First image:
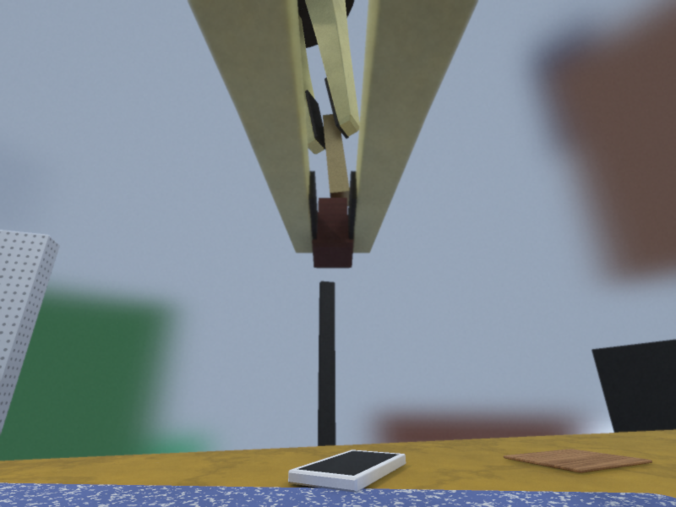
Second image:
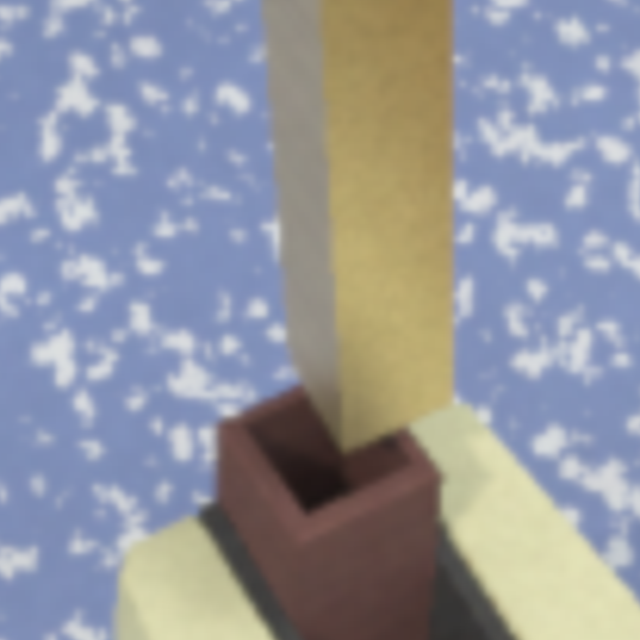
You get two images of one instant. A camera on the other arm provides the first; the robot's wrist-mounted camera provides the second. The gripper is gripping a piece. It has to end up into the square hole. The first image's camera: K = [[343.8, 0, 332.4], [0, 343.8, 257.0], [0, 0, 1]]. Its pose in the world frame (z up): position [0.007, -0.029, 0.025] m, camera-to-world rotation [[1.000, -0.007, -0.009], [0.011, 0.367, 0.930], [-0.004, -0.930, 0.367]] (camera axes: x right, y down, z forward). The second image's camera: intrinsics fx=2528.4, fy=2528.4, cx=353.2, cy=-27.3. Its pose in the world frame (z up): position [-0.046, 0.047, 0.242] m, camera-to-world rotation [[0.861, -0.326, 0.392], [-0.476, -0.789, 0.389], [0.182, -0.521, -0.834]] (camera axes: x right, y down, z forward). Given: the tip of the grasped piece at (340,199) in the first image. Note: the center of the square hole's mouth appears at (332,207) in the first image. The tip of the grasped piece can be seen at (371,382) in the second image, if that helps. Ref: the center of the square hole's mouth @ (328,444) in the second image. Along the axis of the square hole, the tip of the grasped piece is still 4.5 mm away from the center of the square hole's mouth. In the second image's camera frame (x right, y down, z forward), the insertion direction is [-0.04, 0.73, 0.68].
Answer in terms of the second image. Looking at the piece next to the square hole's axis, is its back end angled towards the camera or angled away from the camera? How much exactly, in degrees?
towards, 1°
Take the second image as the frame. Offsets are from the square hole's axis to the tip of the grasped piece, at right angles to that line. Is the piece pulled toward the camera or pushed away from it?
pushed
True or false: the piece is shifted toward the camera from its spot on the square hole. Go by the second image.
False
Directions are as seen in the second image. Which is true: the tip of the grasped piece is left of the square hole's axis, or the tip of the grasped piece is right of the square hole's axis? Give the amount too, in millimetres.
right, 2.5 mm
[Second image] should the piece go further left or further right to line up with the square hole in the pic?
further left
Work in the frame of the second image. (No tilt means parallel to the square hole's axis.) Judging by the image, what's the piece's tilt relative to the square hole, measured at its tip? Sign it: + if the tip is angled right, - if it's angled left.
4°
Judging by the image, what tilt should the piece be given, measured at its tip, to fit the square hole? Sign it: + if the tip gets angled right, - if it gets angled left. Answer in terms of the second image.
-4°
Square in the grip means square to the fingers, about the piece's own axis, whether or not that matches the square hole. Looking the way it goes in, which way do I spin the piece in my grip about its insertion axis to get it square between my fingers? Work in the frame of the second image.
Clockwise
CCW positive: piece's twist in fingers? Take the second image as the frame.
+26°
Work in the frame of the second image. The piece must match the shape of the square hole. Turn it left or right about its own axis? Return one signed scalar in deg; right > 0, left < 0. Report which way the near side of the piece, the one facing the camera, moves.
4
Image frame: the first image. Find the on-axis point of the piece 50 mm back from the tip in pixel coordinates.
(332,131)
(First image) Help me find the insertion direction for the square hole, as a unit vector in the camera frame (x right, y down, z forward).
[0.00, 0.78, -0.62]
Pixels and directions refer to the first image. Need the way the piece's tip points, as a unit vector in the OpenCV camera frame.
[0.07, 0.77, -0.63]
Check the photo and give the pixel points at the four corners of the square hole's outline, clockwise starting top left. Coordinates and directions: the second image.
(242,425), (349,375), (415,463), (305,516)
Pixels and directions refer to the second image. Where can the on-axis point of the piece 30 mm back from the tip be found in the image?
(358,53)
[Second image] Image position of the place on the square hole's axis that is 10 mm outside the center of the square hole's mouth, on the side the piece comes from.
(332,346)
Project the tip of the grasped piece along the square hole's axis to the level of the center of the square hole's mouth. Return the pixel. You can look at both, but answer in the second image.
(368,425)
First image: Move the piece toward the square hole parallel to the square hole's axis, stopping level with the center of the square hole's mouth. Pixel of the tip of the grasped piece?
(340,207)
